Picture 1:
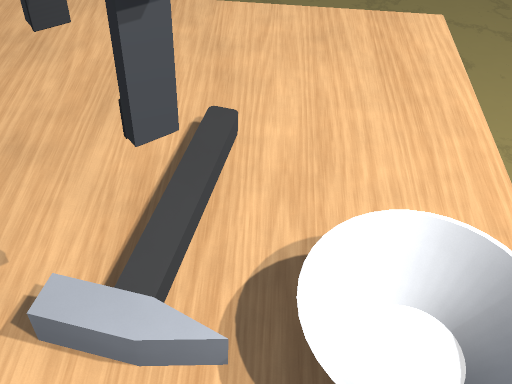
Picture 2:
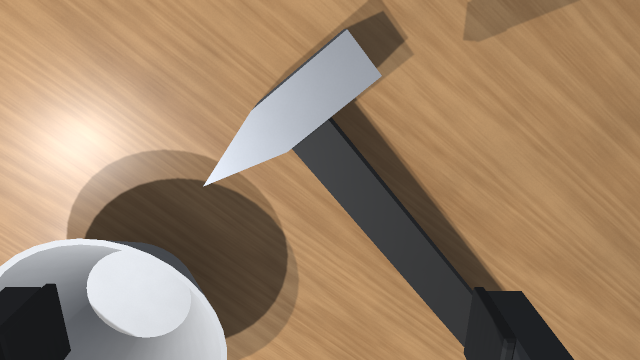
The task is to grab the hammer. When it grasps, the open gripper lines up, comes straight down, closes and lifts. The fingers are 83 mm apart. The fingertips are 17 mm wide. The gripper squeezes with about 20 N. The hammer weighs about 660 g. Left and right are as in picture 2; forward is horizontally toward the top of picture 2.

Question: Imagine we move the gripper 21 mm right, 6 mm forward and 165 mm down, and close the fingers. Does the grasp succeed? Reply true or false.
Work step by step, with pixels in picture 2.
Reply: Open fingertips: (262, 121) and (409, 123)
Their height above the table: 15 mm
Way in: a finger hits the hammer at (257, 141).
Answer: false

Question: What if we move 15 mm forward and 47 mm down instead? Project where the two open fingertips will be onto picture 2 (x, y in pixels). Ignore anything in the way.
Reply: (143, 175) and (421, 178)

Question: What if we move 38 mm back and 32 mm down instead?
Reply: (147, 352) and (418, 354)

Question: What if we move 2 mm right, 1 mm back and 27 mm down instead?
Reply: (128, 253) and (440, 255)

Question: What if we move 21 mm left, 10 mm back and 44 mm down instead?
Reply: (82, 252) and (350, 254)
